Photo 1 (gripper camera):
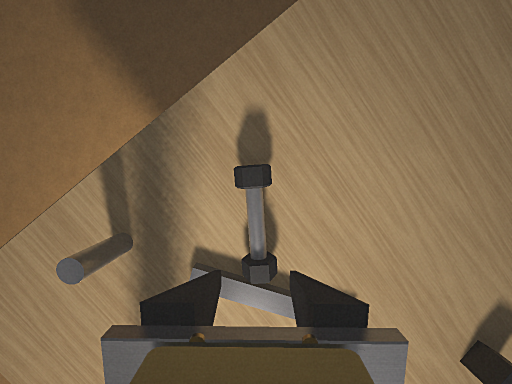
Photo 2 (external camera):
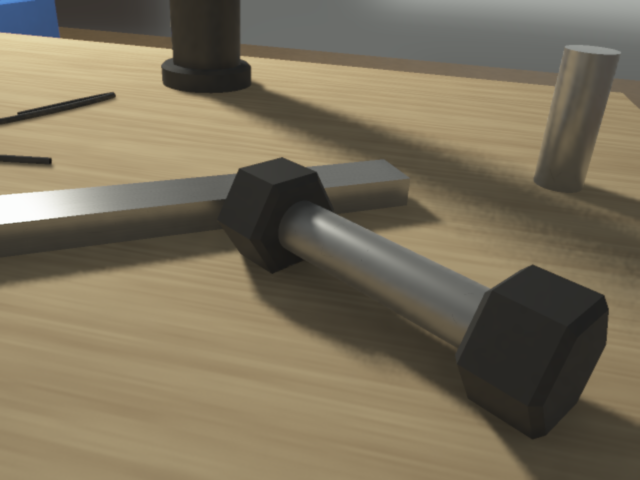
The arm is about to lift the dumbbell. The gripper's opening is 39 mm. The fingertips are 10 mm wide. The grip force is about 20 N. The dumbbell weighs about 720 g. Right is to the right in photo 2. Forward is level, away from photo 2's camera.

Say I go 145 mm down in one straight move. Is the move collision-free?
Yes.
